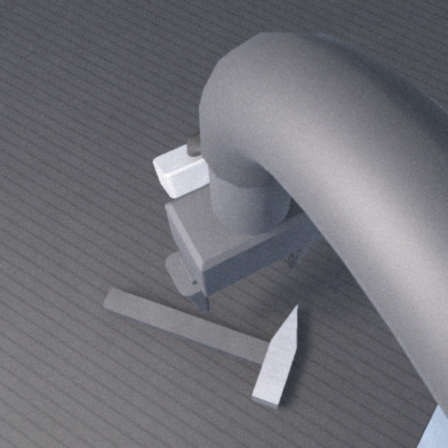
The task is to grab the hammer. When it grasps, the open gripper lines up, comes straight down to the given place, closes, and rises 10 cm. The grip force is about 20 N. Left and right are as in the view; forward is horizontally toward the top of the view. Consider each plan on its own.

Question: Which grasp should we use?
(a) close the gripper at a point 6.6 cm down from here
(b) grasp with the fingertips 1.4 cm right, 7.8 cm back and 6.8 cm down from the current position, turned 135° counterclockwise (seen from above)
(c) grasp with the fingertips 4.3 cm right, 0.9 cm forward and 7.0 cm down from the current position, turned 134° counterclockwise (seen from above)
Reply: (b)

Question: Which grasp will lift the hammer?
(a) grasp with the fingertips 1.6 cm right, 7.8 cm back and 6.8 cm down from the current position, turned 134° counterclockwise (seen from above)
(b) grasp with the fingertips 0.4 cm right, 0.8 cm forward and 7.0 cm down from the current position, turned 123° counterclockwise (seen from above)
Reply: (a)

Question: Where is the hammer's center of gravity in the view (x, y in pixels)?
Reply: (268, 359)
